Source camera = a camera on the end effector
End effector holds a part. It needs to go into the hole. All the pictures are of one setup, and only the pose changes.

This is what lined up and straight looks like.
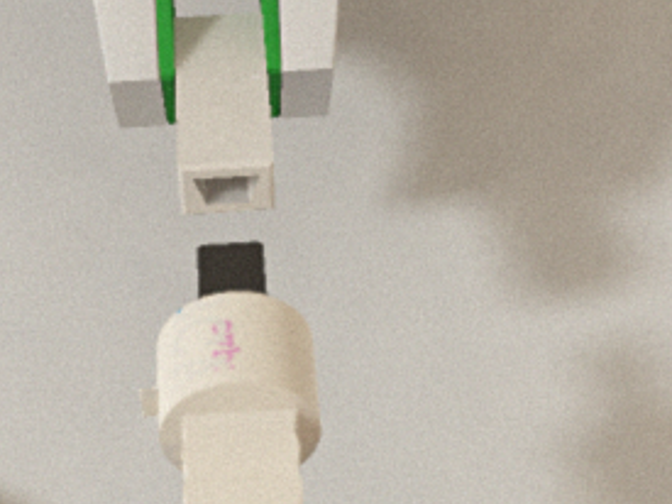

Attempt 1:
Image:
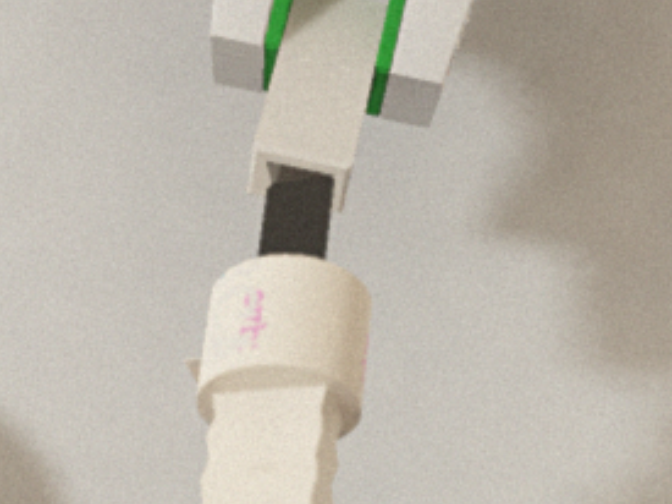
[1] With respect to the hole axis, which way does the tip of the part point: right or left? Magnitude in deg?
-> left, 6°
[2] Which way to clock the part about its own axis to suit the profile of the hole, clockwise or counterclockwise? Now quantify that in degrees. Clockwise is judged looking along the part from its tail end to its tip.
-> clockwise, 22°
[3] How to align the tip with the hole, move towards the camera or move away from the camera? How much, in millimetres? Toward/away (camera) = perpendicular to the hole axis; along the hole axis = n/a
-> away, 3 mm

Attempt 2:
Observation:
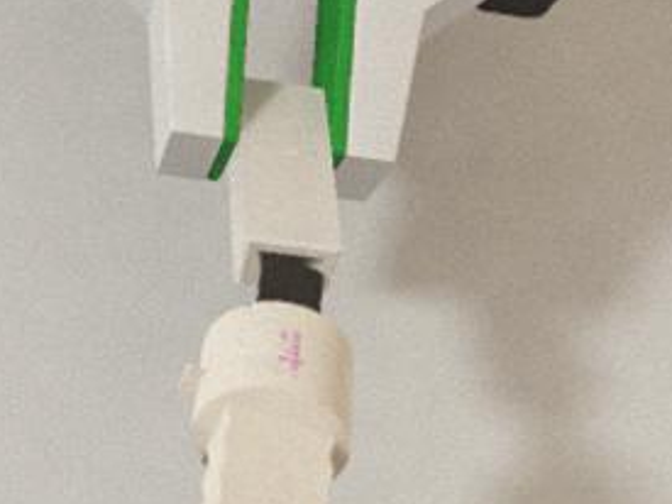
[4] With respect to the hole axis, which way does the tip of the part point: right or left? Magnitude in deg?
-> right, 7°
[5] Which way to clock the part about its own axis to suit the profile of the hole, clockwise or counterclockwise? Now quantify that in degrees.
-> counterclockwise, 9°
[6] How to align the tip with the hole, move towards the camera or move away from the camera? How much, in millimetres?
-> 0 mm

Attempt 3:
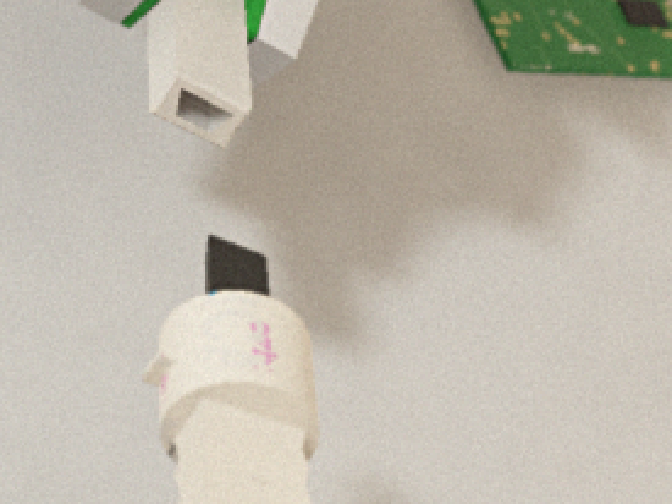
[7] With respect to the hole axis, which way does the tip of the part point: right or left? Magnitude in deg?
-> 0°
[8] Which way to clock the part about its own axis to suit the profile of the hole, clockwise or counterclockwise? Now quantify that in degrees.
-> clockwise, 5°
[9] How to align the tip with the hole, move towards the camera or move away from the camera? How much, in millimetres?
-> away, 3 mm

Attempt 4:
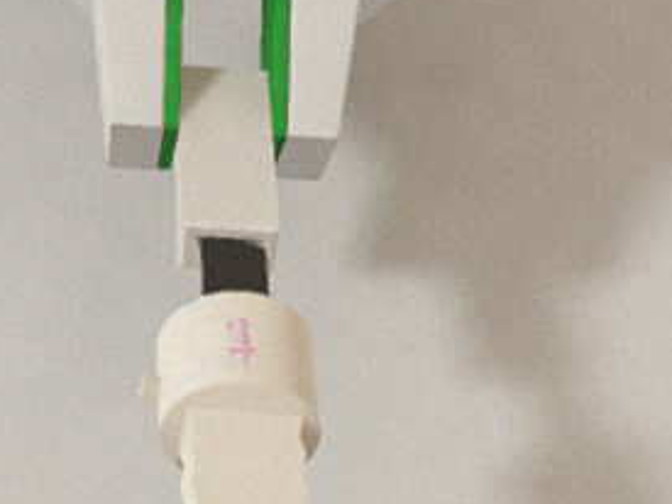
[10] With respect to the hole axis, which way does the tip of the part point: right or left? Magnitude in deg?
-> 0°
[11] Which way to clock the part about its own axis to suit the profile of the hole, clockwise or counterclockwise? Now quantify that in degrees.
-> counterclockwise, 4°
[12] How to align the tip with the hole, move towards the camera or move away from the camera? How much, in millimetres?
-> away, 1 mm

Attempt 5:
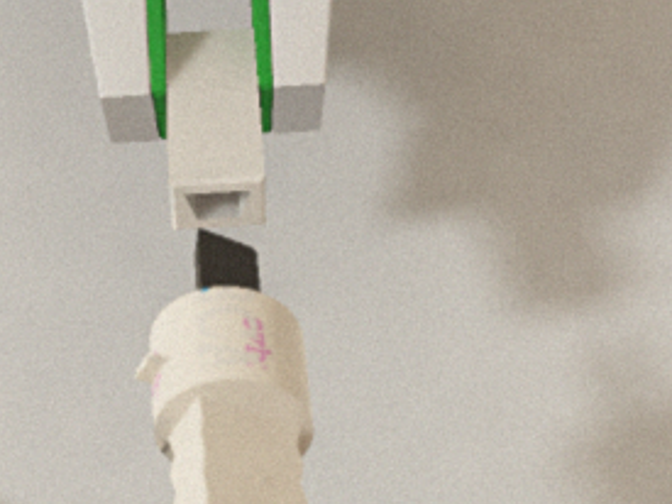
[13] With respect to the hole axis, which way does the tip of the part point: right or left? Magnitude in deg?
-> left, 1°
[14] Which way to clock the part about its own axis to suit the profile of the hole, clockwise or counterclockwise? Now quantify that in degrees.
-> counterclockwise, 30°
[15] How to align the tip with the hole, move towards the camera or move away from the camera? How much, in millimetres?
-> away, 1 mm

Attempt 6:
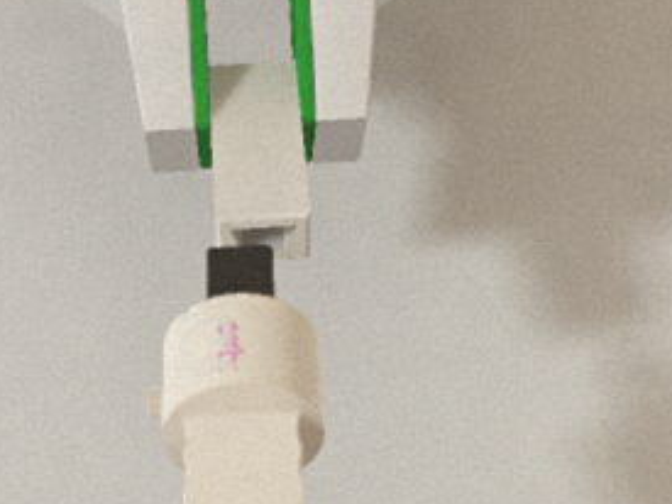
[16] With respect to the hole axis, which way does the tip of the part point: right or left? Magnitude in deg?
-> right, 2°
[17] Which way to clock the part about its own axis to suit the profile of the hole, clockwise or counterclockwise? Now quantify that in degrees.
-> 0°
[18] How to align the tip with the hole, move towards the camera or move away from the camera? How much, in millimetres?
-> away, 4 mm

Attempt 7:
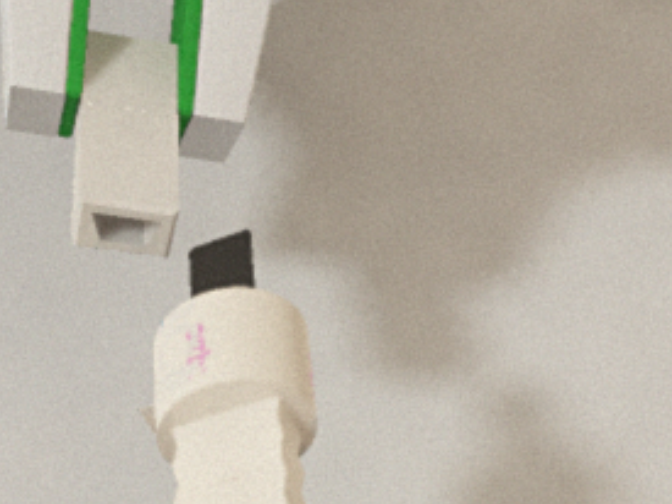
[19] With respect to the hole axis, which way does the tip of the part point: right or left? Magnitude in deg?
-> left, 1°
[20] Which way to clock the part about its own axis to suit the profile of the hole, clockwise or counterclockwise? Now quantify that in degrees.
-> clockwise, 34°
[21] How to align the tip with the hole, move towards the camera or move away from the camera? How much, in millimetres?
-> towards, 2 mm
